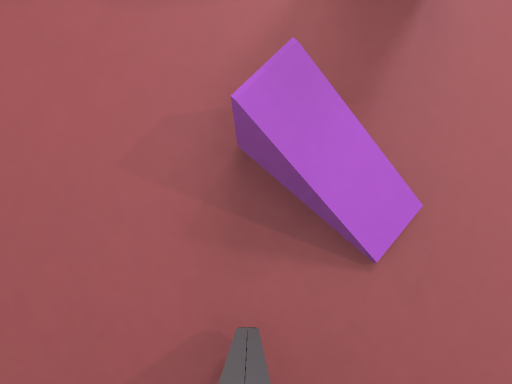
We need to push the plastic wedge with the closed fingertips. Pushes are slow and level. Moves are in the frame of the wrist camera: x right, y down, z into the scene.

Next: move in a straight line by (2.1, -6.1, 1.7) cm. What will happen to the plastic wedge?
It slides along with almost no turn.
